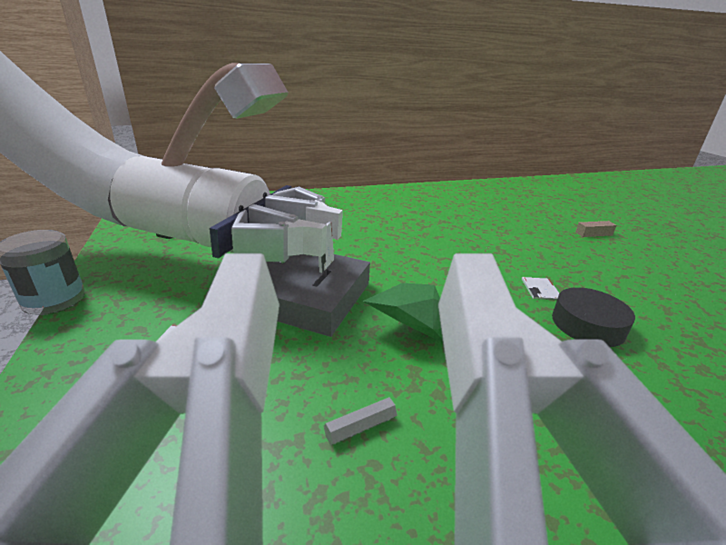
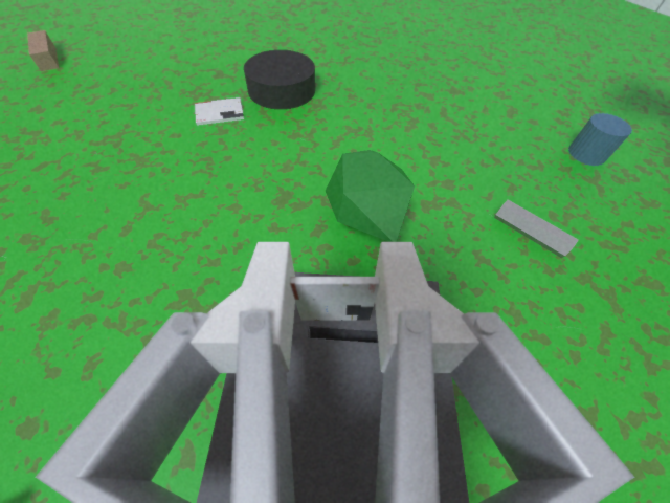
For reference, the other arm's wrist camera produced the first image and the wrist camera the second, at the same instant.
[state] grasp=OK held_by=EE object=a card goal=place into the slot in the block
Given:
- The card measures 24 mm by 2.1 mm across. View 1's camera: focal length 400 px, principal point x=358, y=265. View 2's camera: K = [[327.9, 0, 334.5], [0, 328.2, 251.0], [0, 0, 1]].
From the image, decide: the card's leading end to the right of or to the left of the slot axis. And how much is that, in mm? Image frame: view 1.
4.0 mm right

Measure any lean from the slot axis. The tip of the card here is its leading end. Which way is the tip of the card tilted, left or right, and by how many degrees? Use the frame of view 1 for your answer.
Right, 4 degrees

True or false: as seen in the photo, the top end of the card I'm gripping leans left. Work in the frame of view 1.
True

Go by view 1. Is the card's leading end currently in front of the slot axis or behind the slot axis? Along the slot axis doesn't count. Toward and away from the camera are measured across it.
Behind

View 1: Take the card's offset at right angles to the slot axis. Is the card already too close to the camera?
No
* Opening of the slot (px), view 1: x=322, y=277
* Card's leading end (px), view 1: x=327, y=266
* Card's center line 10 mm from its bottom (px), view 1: x=326, y=254
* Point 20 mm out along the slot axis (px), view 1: x=321, y=255
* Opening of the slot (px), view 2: x=344, y=334
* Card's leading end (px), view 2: x=335, y=317
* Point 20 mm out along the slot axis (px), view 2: x=348, y=312
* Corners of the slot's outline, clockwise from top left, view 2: x=309, y=326, x=379, y=331, x=379, y=342, x=308, y=337
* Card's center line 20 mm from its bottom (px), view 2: x=335, y=296
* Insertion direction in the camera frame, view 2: [-0.03, 0.57, 0.82]
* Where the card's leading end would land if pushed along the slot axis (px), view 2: x=334, y=327
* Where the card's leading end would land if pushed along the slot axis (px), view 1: x=327, y=276

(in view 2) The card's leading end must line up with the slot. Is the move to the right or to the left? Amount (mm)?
4.0 mm right

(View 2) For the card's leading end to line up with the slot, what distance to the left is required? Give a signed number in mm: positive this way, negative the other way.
-4.0

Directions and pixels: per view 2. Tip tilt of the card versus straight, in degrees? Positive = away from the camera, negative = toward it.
+5°

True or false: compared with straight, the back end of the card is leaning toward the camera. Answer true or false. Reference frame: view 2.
true
